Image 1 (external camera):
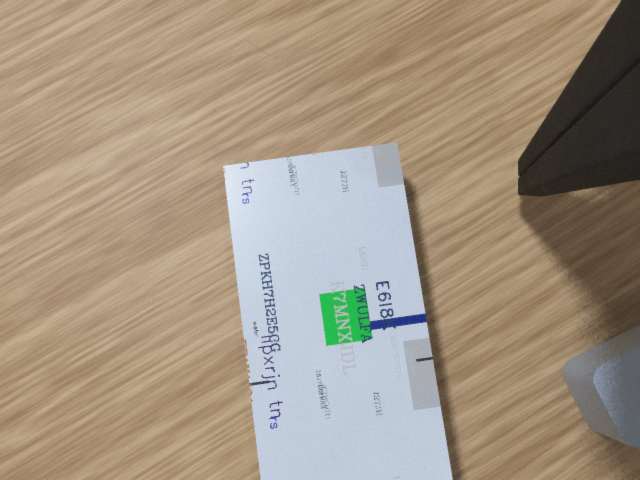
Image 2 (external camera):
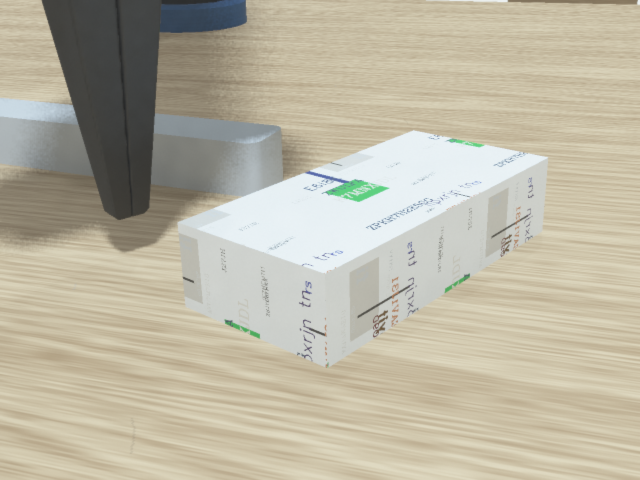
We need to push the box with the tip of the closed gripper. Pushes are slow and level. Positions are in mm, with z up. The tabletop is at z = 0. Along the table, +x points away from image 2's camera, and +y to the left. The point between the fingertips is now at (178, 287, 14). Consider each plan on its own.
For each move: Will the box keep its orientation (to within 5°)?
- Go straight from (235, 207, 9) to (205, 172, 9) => No.
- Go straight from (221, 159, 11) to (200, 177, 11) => Yes.
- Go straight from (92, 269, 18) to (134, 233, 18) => Yes.
